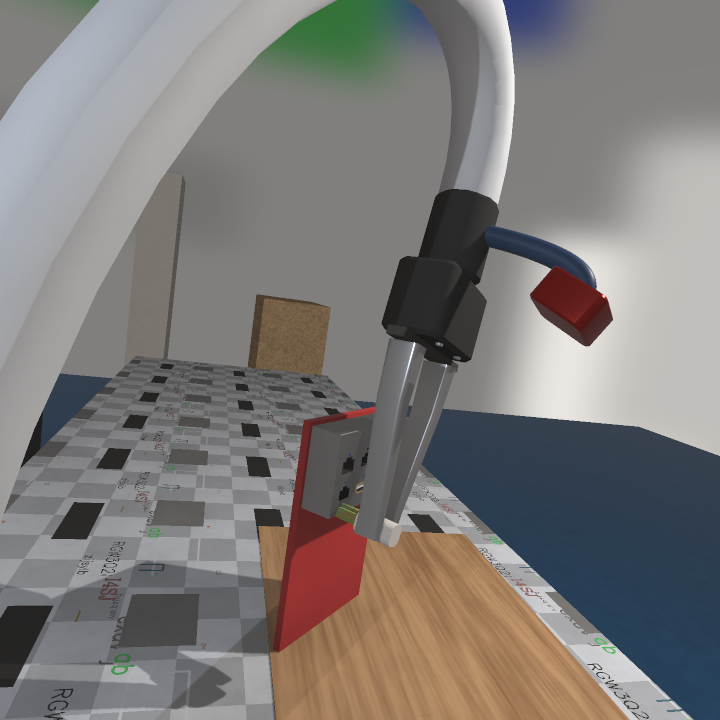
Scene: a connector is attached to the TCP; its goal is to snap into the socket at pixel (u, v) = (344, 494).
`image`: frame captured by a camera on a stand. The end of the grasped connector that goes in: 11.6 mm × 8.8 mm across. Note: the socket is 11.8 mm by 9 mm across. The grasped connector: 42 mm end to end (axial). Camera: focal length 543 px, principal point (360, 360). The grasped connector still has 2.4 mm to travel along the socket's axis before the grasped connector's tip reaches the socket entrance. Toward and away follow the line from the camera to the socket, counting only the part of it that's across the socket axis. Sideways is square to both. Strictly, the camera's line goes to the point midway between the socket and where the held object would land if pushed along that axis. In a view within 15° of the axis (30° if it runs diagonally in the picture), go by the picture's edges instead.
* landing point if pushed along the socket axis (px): (338, 510)
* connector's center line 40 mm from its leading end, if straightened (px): (393, 532)
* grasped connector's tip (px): (341, 511)

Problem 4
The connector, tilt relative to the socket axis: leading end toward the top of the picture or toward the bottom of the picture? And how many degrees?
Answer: up, 2 degrees
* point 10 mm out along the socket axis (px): (356, 499)

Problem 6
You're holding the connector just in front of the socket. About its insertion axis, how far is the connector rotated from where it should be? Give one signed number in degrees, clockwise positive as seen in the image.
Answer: +15°

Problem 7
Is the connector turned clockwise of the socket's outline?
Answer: Yes.
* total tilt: 2 degrees
